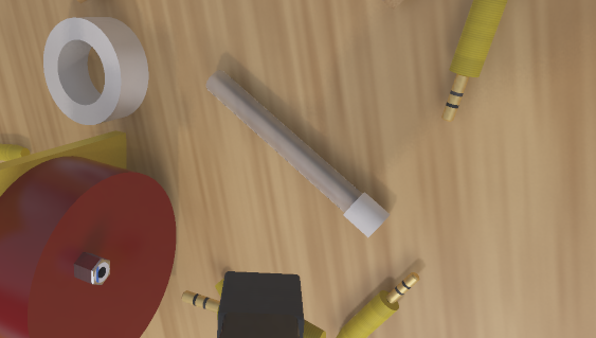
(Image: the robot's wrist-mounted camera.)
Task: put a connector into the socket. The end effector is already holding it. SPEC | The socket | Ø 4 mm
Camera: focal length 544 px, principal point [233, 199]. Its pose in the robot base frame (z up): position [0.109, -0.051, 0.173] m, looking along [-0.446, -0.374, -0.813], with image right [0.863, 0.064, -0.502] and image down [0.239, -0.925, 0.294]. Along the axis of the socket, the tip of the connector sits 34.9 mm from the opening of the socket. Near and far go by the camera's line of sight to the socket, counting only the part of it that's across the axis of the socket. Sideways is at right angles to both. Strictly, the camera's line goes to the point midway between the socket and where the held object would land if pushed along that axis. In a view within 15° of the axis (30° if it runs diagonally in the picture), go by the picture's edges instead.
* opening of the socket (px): [101, 272]
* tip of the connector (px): [184, 295]
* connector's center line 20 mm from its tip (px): [243, 315]
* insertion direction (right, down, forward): [-0.86, -0.24, 0.45]
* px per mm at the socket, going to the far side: 1.8
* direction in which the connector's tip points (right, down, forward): [-0.86, -0.19, 0.47]
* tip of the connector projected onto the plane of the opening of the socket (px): [95, 261]
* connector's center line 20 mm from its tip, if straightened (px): [243, 318]

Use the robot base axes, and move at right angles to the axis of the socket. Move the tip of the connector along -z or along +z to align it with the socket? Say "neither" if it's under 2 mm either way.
-z

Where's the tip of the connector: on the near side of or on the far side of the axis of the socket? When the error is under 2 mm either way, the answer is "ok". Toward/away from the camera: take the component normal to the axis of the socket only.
near side

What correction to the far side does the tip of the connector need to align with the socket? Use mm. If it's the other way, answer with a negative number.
+5

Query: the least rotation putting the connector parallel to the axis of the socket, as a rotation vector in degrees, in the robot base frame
[0, 0, -3]

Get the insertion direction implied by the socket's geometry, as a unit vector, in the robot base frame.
[-1.00, 0.00, 0.00]

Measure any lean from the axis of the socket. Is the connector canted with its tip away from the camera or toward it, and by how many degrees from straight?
Tip away from the camera, 2°

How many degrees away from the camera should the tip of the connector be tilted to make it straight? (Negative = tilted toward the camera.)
-2°

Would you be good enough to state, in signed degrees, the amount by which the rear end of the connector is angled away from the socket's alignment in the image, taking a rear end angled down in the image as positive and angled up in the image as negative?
-2°

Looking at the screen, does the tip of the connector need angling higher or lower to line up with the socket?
Higher

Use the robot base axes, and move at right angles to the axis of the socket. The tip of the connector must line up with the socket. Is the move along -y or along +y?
-y
